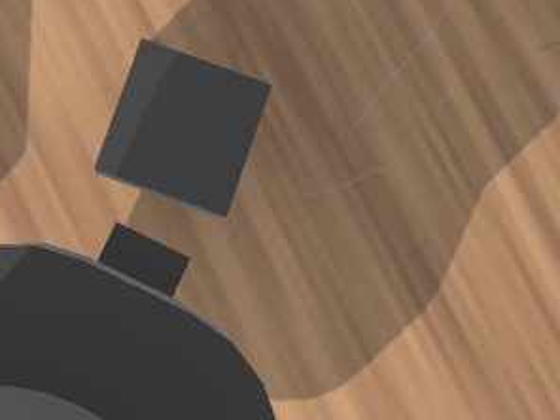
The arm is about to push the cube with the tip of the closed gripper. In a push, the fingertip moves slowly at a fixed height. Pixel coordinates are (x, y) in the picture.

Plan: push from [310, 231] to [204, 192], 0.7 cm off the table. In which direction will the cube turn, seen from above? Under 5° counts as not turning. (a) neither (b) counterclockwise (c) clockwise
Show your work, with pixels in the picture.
In the picture, it goes mostly left.
The center of mass is at [180, 130].
The push's line passes below the center of mass.
Pushing left, below the center of mass, turns it clockwise.
Answer: c
